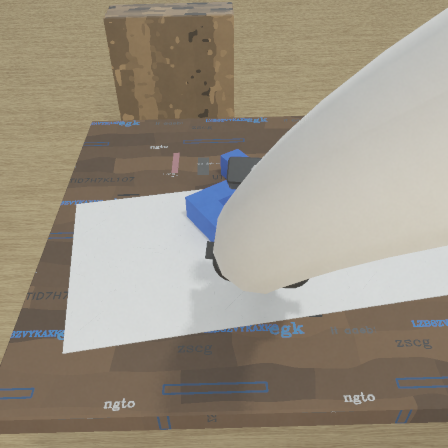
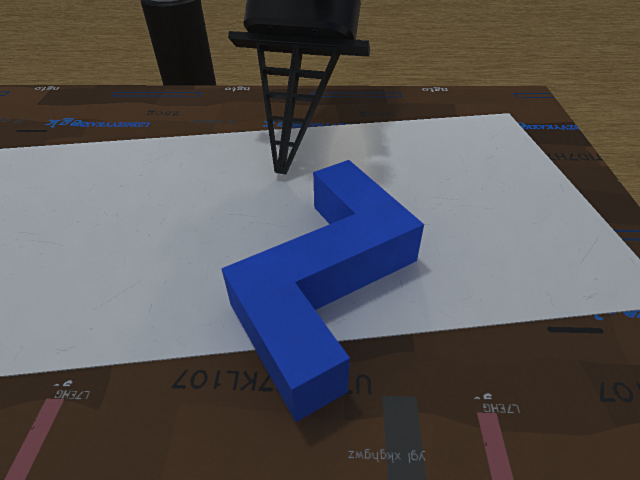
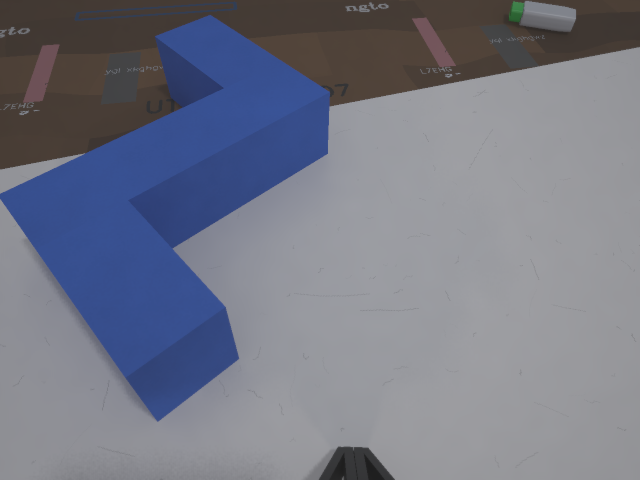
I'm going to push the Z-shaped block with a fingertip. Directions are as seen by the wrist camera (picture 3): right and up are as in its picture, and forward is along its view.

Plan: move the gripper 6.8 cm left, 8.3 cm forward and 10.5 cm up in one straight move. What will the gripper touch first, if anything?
The Z-shaped block

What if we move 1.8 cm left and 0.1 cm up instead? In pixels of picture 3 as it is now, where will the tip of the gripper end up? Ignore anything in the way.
(284, 454)
